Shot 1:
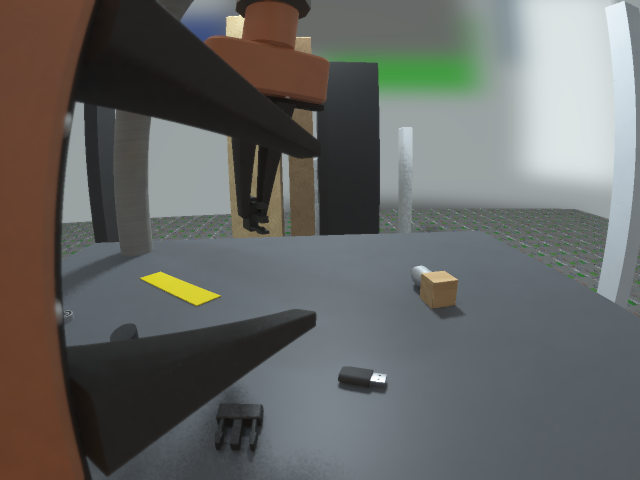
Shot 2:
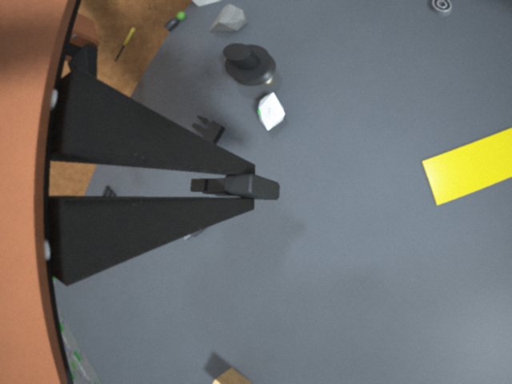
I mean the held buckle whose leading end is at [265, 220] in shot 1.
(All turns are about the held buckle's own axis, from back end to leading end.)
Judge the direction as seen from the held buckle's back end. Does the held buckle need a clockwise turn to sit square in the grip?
No
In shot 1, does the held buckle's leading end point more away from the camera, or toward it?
Toward
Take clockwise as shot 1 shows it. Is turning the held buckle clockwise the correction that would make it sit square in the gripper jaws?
Yes
